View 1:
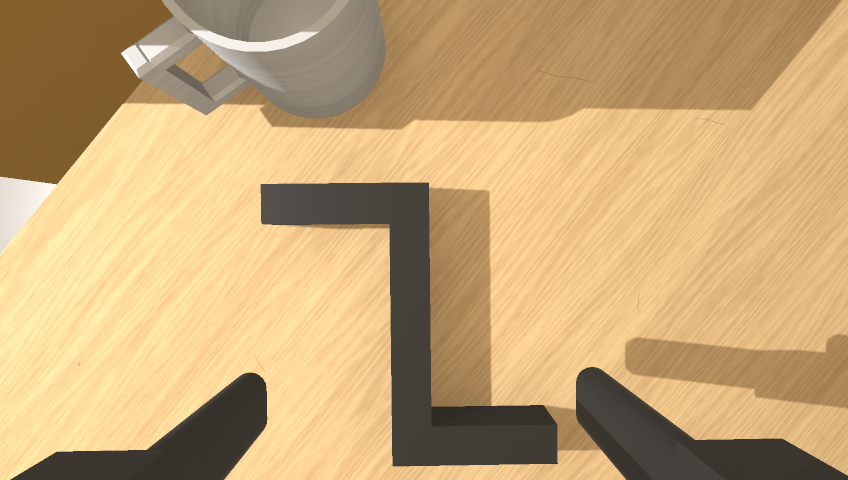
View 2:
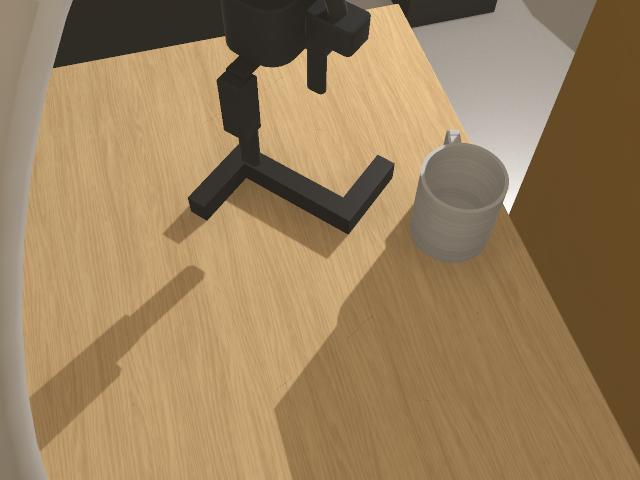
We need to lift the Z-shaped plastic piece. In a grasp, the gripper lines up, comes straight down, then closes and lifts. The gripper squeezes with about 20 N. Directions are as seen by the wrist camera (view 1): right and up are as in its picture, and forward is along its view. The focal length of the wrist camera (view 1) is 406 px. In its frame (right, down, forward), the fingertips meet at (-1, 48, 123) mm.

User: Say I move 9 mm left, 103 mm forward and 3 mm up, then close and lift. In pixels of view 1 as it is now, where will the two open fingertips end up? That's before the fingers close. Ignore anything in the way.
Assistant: (323, 322) and (489, 320)

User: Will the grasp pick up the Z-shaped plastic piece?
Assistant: Yes

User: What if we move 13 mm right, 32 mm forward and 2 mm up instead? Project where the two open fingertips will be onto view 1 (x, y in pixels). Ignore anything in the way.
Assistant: (335, 364) and (577, 360)

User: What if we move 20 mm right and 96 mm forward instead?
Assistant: (374, 330) and (544, 327)

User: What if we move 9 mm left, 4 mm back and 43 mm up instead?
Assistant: (232, 258) and (547, 254)

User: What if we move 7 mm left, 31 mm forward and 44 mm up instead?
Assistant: (281, 251) and (524, 247)

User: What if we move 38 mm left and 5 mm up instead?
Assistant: (144, 384) and (449, 379)

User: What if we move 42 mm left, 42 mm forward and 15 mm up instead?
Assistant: (204, 323) and (432, 320)

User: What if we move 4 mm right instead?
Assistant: (281, 401) and (585, 396)

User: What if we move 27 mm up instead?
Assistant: (268, 312) and (572, 308)
